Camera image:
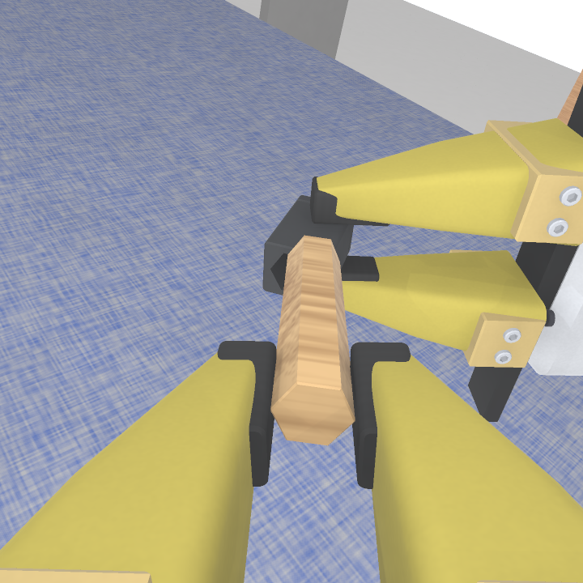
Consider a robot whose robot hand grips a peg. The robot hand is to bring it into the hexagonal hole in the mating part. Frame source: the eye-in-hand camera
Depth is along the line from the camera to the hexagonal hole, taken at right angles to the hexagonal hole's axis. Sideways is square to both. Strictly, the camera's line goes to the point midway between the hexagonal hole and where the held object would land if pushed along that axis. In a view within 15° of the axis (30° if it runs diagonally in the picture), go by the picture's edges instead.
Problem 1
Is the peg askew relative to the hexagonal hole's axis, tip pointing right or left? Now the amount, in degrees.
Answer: 11 deg left
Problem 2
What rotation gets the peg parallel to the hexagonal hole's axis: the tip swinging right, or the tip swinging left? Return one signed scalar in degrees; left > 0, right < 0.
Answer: -11
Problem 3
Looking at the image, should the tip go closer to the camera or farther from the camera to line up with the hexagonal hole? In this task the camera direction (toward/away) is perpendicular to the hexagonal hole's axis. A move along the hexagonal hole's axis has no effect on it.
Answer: farther
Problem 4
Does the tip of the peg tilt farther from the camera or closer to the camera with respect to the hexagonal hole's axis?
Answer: farther
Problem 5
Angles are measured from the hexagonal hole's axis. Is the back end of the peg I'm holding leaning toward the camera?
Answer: Yes.
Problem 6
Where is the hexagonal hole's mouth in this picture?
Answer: (294, 274)
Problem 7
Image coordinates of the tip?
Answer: (313, 257)
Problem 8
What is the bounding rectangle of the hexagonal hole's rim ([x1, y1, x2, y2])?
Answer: [271, 253, 318, 295]
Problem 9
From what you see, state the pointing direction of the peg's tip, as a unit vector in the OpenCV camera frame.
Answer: [0.03, -0.46, 0.89]
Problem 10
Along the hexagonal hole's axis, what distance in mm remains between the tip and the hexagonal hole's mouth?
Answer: 2.8 mm
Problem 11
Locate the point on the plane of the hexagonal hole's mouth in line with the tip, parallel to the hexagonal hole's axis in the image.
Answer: (317, 252)
